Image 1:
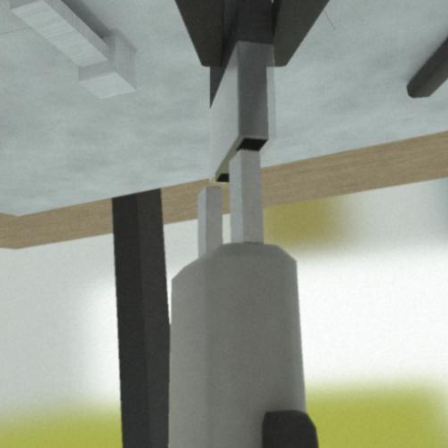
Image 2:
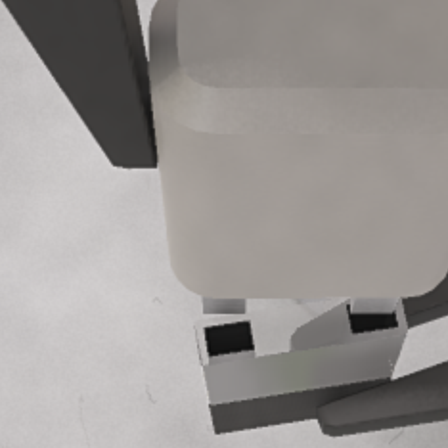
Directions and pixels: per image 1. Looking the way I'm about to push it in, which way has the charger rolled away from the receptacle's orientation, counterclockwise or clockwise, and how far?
Clockwise, 8°.
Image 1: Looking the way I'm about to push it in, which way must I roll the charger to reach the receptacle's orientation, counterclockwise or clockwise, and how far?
Counterclockwise, 8°.
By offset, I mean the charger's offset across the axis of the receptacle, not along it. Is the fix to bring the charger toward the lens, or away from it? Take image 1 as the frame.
Away from the lens, 1 mm.
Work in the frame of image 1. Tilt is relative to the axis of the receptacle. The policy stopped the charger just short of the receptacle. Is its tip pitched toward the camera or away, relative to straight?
Its tip is pitched away from the camera.
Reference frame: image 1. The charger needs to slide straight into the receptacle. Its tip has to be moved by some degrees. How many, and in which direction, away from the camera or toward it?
3 degrees, toward the camera.
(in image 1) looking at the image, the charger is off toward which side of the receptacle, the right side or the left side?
the left side
